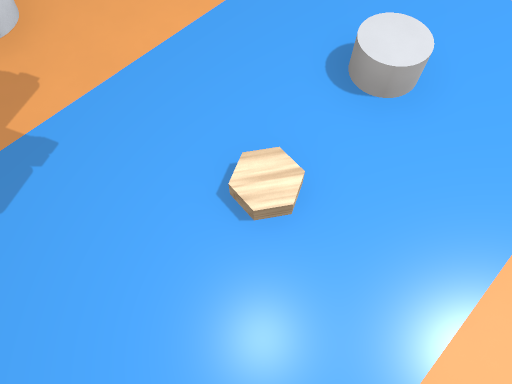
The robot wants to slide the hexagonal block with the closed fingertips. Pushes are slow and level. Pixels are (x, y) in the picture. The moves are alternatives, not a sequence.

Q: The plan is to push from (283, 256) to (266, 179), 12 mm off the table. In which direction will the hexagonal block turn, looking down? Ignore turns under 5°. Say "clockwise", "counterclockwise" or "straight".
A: straight

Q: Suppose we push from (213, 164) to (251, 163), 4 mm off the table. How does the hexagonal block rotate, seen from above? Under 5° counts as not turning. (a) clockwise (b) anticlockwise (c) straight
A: a

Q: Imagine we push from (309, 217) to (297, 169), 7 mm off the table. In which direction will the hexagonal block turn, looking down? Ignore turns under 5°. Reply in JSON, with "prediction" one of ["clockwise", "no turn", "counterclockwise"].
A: {"prediction": "counterclockwise"}

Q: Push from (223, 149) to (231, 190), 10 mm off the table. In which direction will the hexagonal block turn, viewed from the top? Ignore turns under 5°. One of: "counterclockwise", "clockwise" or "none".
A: counterclockwise

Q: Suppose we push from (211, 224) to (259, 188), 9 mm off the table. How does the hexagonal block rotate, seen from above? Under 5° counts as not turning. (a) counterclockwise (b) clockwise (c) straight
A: c

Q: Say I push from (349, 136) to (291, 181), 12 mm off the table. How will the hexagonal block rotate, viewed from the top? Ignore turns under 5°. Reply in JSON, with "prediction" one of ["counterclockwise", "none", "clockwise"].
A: {"prediction": "clockwise"}

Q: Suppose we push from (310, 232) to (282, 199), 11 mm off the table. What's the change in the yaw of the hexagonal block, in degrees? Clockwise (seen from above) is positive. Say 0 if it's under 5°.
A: 0

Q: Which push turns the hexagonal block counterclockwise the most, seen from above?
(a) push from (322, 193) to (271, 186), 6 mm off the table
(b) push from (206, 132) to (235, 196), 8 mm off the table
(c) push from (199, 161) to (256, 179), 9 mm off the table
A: (b)

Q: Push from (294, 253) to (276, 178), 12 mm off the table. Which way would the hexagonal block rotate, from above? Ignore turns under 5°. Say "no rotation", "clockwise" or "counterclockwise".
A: counterclockwise

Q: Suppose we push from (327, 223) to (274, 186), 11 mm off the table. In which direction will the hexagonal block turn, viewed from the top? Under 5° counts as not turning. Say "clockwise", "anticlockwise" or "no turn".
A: no turn

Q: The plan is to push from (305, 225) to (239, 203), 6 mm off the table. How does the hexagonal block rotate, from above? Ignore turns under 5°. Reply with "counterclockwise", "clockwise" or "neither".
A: clockwise

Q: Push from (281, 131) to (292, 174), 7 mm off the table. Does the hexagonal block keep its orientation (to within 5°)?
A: No

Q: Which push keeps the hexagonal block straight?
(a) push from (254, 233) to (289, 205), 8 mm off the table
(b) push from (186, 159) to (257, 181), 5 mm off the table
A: (b)
